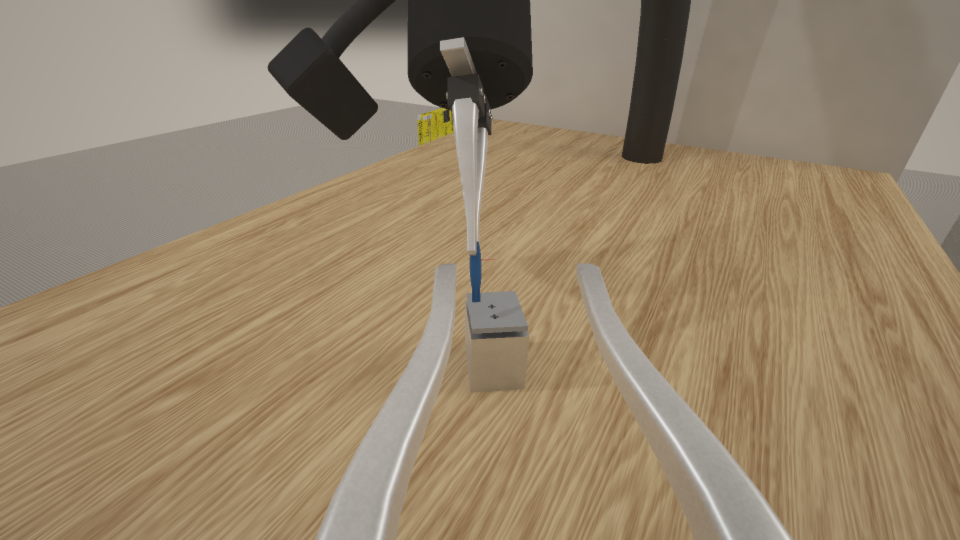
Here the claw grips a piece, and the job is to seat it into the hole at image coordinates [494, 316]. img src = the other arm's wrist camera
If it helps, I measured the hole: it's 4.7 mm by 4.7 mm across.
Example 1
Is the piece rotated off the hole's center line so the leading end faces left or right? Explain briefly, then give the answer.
Leading end at (476, 302)
20 mm back along its center line: (475, 266)
If it were straight, that would be at (476, 269)
The difference has a component of 1.4 px left
At about 1.83 px/mm, that's 1.4 / 1.83 = 0.8 mm
Its rear end leans asin(0.8 / 20) = 2° that way, so its leading end points right
Answer: Right
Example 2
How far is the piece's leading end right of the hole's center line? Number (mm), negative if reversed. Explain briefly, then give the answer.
Leading end at (476, 302), hole at (494, 316)
Gap along the axis ≈ 10.2 mm
Pushed straight in, it lands at (476, 317)
Its miss has a component of 18.4 px left
Scale that way ≈ 1.78 px/mm
Offset = 18.4 / 1.78 = 10.3 mm
Answer: -10.3
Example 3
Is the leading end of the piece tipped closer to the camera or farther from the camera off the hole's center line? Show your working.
If it were straight, the piece would be seen about 60° from end-on
It's seen about 94° from end-on
Its rear end leans 94 - 60 = 34° farther from the camera, so its leading end points closer to the camera
Answer: Closer
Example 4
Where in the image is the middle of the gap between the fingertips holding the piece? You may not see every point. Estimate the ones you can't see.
(473, 256)
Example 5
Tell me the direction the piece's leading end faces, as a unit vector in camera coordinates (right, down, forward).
[0.02, 0.99, -0.14]
